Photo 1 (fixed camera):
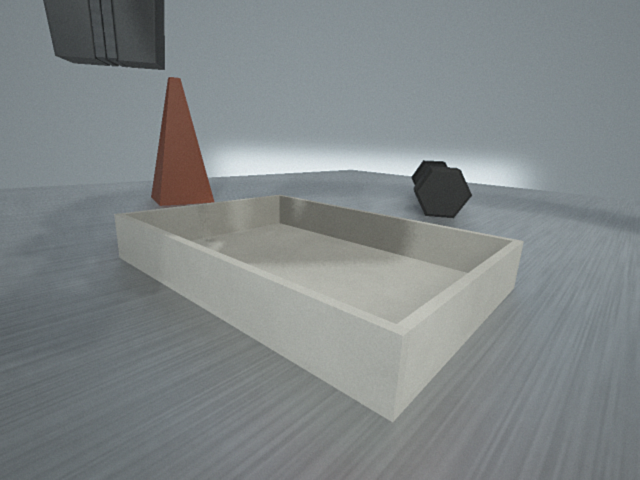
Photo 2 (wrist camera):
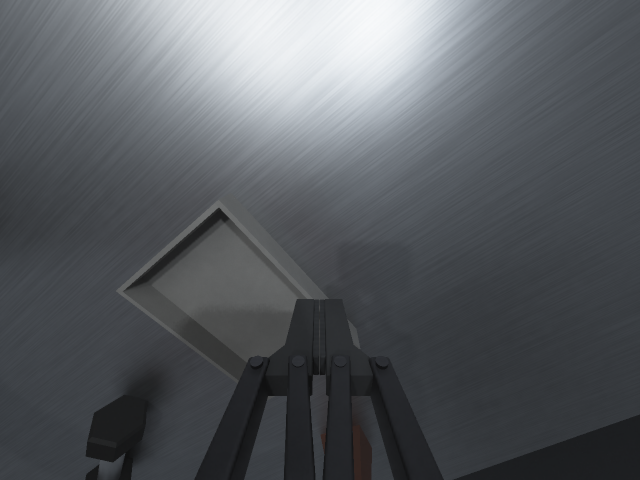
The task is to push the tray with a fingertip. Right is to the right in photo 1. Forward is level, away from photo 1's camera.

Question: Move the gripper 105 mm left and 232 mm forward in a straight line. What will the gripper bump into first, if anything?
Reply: Nothing
